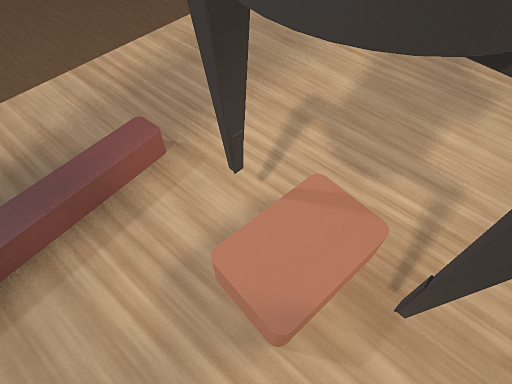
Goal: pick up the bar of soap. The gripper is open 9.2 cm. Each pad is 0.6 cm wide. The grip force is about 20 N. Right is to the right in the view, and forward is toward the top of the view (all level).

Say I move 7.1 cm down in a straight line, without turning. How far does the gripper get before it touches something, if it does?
About 3.7 cm
